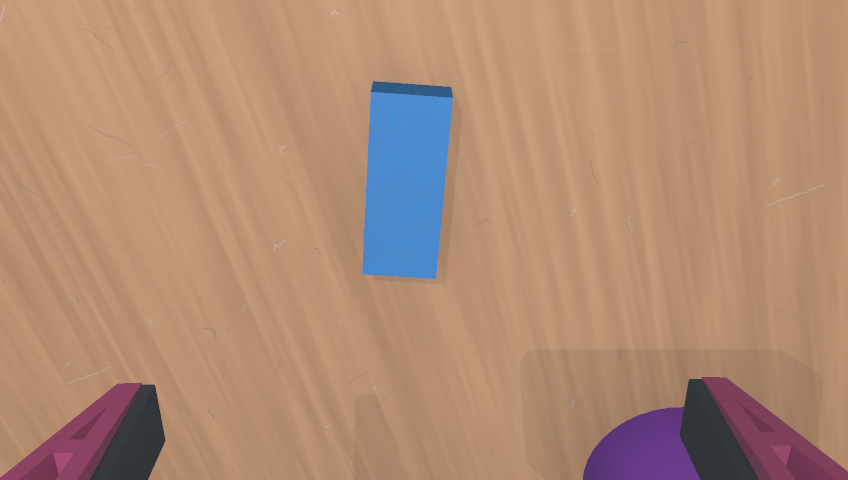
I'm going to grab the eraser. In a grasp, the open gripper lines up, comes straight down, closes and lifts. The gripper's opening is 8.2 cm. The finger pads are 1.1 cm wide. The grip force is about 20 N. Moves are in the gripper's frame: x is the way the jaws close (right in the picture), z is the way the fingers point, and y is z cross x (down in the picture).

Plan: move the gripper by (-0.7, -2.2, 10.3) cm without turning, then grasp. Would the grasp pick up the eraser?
Yes.
